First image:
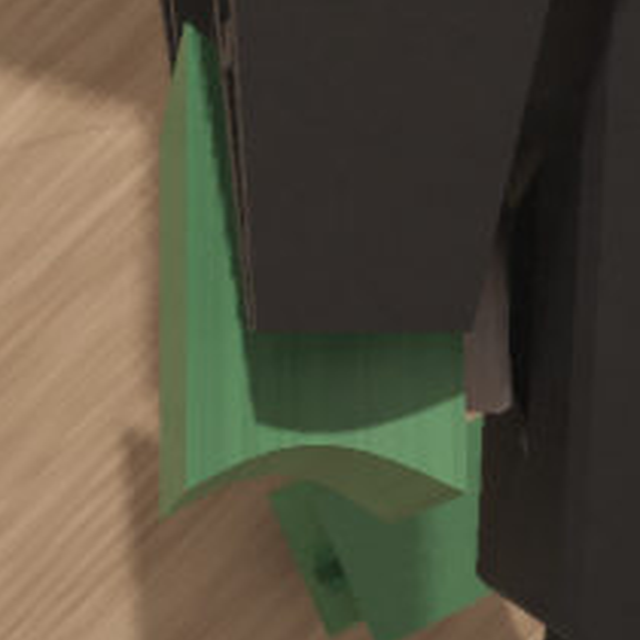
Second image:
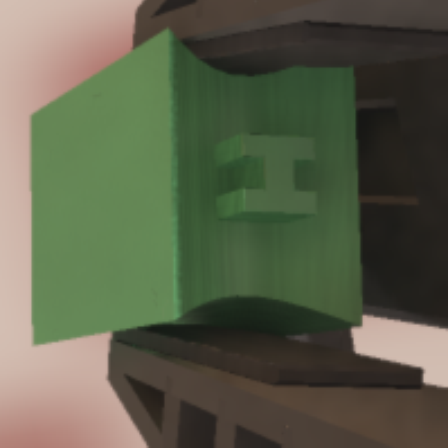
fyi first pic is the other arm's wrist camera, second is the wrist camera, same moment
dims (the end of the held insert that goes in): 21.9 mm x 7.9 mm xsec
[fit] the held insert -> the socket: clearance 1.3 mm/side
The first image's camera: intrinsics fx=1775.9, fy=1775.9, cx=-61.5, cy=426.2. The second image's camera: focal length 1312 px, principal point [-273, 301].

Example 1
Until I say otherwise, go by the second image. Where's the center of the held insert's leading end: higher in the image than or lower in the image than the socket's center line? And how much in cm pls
lower, 0.79 cm
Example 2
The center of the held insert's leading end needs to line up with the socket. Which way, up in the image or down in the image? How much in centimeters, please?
up, 0.79 cm
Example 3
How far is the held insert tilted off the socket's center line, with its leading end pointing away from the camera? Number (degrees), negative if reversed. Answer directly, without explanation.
-1
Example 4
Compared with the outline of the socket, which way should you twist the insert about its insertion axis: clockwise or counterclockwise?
Twist it clockwise.
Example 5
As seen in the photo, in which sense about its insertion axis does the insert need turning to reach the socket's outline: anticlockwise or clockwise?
clockwise
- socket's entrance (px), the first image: [516, 293]
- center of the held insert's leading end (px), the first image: [496, 293]
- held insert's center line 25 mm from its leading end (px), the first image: [206, 292]
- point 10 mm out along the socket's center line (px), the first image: [405, 291]
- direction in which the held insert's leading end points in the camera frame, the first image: [1.00, 0.01, -0.06]
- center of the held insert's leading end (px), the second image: [308, 214]
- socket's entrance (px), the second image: [342, 151]
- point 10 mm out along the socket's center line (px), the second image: [268, 147]
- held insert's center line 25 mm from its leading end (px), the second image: [117, 205]
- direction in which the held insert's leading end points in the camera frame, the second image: [0.99, 0.03, 0.16]
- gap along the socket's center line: 0.37 cm
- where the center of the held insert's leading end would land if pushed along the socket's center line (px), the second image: [336, 216]
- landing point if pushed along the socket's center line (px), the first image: [540, 294]
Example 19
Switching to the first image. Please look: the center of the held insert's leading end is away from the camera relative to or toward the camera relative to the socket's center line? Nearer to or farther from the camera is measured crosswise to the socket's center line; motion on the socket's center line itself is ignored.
toward
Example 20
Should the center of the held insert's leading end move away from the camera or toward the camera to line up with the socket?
away
